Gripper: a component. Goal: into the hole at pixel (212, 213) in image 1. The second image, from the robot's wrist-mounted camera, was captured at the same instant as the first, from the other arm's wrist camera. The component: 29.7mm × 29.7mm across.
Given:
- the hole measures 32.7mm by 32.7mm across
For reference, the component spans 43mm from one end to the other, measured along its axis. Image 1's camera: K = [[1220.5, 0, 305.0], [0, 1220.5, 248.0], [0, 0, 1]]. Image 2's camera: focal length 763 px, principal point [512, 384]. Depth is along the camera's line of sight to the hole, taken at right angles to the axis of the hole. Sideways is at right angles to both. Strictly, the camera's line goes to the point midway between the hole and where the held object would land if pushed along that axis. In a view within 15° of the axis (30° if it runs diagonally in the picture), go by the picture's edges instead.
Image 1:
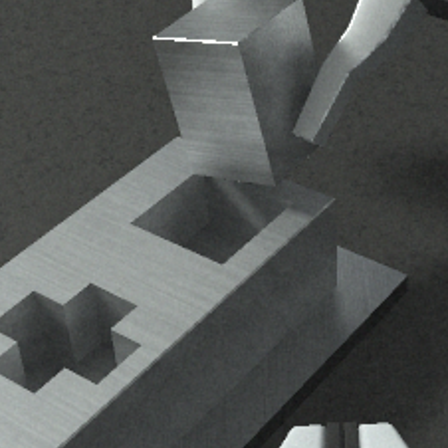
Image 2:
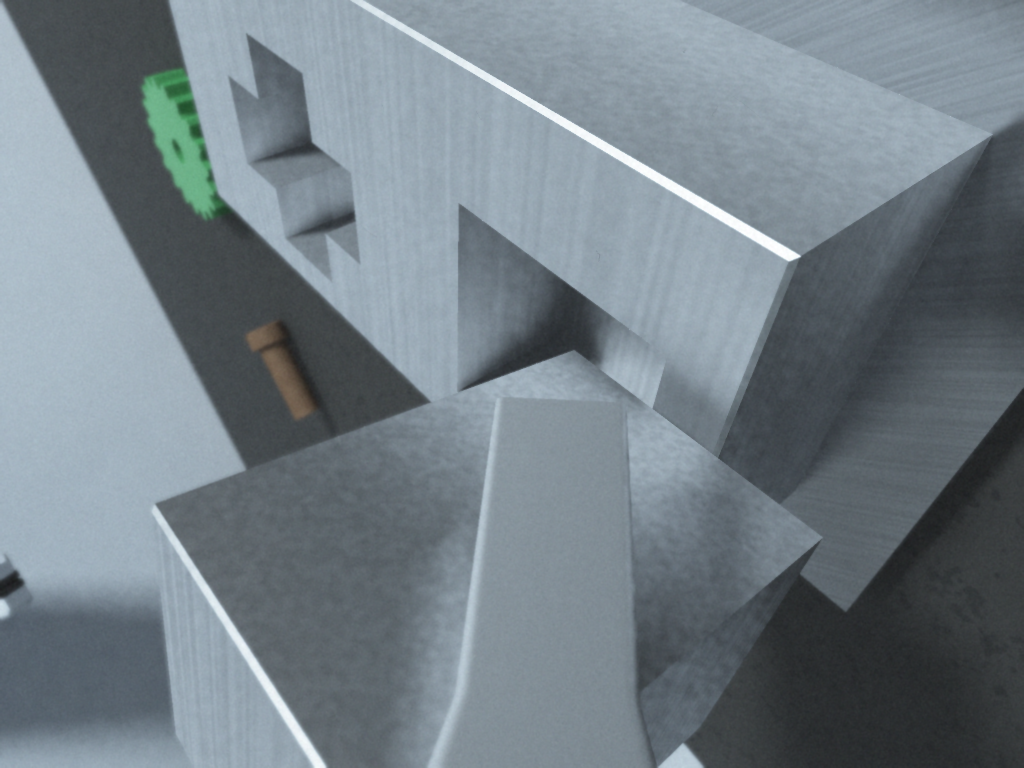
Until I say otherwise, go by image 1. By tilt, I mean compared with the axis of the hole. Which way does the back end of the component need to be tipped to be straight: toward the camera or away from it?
The back end needs to be tipped toward the camera.

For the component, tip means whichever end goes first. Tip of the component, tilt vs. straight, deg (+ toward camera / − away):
8.0°

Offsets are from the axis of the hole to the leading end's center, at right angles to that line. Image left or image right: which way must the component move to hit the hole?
Image left

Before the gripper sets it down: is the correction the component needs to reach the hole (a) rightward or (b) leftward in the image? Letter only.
b

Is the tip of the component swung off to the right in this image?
Yes.

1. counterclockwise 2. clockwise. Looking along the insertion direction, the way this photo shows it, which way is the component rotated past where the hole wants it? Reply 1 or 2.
1

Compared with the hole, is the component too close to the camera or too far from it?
Too far

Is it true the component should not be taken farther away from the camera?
Yes

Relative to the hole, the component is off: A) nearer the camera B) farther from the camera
B
